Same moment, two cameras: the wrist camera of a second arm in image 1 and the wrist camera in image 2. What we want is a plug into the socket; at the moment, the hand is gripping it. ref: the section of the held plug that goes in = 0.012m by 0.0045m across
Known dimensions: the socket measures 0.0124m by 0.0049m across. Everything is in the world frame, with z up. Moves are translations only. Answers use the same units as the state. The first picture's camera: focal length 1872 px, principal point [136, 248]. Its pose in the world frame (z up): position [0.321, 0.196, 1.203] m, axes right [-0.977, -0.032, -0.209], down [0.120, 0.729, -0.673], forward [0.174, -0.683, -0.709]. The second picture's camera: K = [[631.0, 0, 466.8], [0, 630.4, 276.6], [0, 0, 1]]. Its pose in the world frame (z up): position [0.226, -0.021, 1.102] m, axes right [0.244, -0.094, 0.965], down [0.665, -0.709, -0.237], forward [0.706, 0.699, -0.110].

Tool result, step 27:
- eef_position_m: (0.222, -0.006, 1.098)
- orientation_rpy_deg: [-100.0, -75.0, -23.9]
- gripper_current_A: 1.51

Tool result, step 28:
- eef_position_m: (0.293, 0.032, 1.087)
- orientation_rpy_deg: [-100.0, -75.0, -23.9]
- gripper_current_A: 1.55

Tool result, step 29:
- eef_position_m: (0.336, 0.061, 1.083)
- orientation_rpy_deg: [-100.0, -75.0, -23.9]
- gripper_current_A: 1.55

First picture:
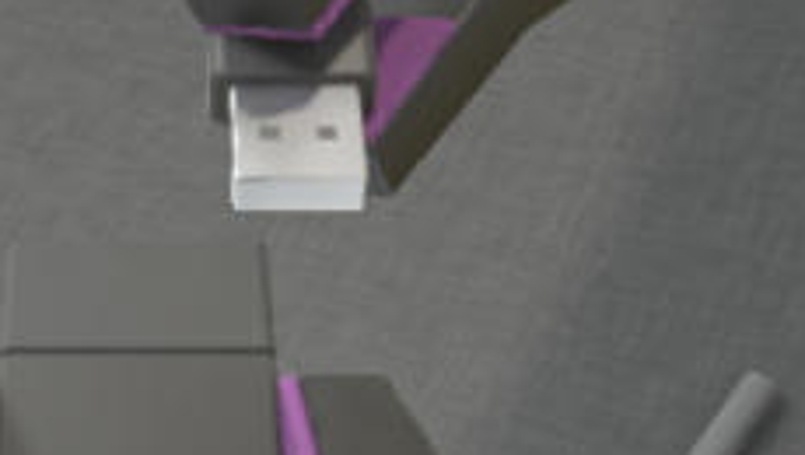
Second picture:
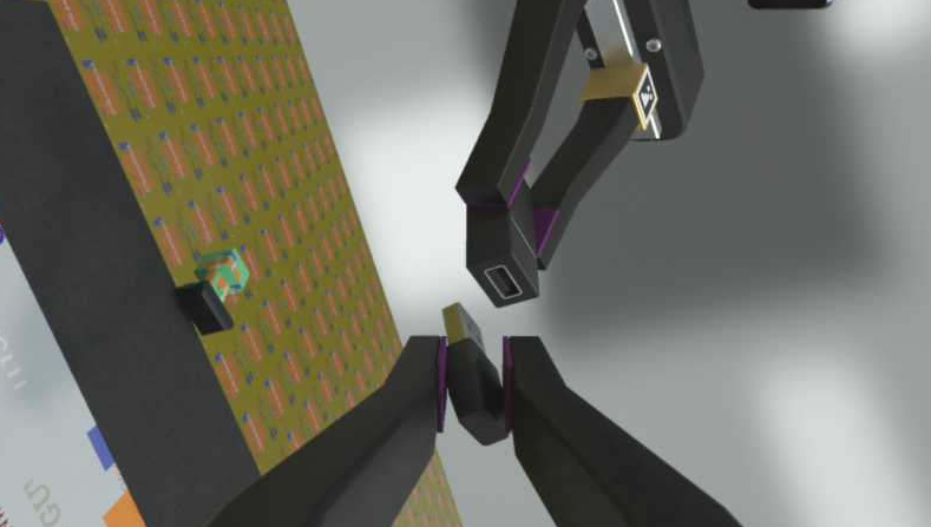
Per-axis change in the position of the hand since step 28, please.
(0.043, 0.029, -0.004)
